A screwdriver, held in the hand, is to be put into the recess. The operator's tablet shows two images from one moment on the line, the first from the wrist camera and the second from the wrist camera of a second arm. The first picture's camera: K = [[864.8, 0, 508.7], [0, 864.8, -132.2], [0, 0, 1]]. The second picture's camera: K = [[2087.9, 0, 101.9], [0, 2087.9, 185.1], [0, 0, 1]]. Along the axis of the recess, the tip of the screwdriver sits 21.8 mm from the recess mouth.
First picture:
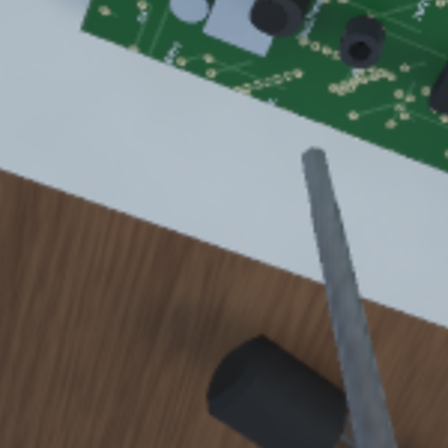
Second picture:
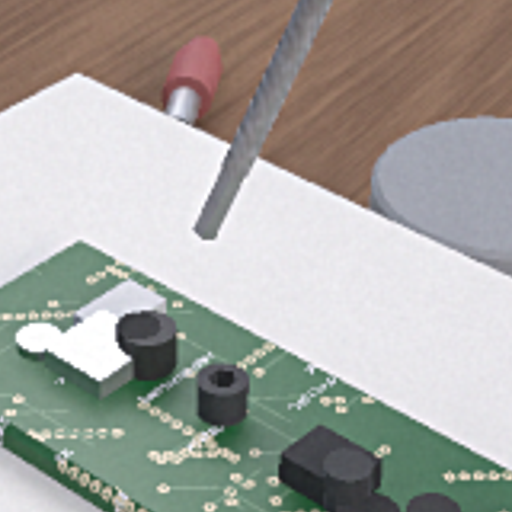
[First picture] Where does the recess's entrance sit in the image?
(359, 51)

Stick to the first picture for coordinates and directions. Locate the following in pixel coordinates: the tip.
(313, 156)

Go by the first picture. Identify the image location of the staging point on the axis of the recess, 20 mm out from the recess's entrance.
(334, 142)

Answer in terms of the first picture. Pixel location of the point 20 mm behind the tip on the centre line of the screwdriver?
(339, 275)

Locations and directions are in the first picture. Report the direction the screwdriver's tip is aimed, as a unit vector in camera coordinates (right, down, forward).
[-0.34, -0.36, 0.87]

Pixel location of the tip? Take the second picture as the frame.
(204, 232)

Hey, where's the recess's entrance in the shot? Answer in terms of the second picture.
(222, 378)

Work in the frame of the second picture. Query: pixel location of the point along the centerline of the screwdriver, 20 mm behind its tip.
(266, 102)

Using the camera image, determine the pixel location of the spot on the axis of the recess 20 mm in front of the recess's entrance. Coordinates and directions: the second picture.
(225, 245)

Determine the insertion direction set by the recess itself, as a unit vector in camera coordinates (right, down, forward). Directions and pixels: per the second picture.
[0.01, 0.84, 0.54]

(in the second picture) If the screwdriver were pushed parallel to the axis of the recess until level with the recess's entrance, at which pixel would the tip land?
(202, 378)

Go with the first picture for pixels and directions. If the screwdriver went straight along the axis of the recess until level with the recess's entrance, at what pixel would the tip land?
(344, 55)

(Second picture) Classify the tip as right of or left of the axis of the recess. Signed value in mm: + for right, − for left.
-3

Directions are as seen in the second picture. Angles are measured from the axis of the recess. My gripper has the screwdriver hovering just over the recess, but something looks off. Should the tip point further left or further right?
Further right.

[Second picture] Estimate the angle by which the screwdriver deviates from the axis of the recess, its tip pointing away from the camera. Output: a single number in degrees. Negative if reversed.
4

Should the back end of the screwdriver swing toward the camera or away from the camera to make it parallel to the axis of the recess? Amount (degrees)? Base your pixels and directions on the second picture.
away, 4°

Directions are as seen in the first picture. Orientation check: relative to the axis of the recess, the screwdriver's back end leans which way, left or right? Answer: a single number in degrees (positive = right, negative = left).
19
